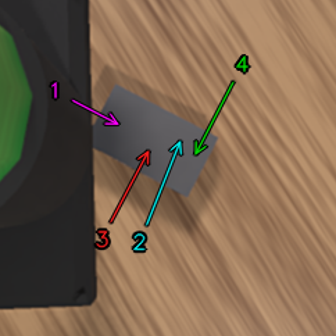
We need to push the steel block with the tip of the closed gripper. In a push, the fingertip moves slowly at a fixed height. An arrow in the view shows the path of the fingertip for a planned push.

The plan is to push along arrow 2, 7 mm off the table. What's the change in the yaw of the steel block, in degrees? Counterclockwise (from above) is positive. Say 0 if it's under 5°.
43
